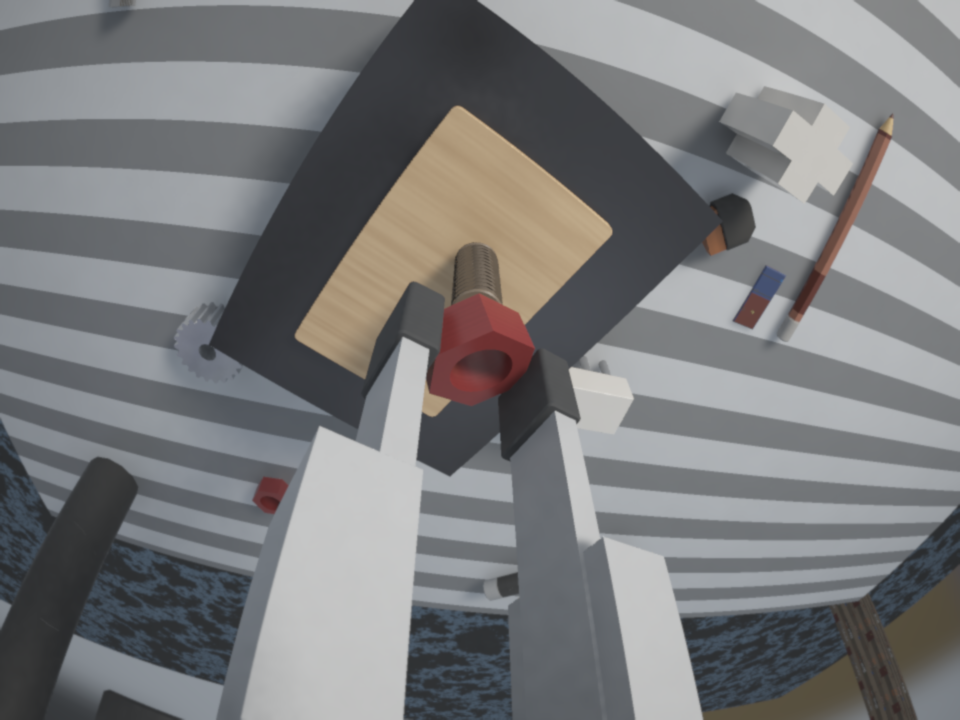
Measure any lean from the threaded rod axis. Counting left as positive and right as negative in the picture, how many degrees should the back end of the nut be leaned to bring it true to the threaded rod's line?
14°
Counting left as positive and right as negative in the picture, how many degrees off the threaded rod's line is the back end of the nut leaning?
-14°
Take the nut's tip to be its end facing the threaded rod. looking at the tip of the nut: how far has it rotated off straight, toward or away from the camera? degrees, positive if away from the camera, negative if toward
-15°
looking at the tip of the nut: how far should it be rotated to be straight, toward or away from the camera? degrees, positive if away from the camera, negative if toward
+15°
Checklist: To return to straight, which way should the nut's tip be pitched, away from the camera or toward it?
The tip should be pitched 15° away from the camera.
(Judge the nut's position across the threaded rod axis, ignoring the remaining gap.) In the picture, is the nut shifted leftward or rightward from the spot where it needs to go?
It's shifted leftward.
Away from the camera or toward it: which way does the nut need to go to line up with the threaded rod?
away
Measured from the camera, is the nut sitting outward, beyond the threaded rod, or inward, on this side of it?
Inward
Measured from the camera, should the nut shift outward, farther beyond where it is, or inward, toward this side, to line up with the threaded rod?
Outward
